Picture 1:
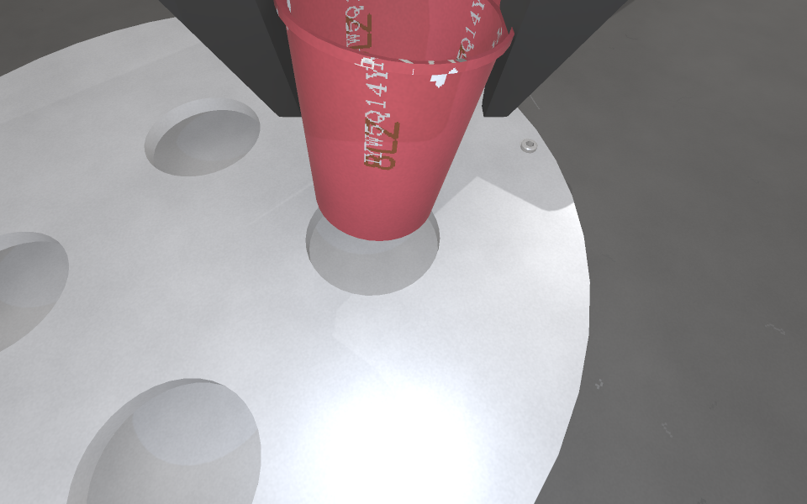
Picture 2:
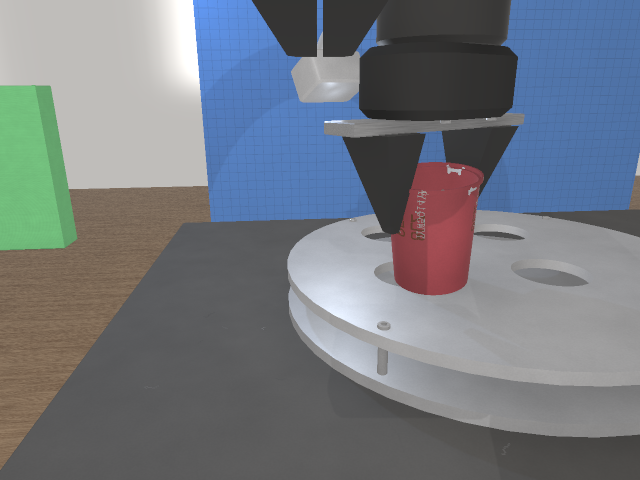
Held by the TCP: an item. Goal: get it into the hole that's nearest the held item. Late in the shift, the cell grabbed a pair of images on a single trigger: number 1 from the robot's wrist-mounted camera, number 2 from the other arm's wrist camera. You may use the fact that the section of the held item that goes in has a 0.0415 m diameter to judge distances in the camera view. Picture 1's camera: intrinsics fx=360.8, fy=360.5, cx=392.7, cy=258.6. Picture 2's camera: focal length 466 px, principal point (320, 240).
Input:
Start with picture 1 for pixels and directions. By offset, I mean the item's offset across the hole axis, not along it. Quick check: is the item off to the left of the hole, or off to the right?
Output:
It's off to the right.
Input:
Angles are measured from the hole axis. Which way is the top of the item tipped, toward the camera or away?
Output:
away
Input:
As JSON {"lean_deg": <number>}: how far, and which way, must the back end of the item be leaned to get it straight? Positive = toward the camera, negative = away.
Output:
{"lean_deg": 2}
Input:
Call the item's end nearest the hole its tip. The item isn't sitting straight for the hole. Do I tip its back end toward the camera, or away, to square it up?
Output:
Toward
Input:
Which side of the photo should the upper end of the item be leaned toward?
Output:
The left.
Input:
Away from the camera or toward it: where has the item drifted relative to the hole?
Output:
Away from it
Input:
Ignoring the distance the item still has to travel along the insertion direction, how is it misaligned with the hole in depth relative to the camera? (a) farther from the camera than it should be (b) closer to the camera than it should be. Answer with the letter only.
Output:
a
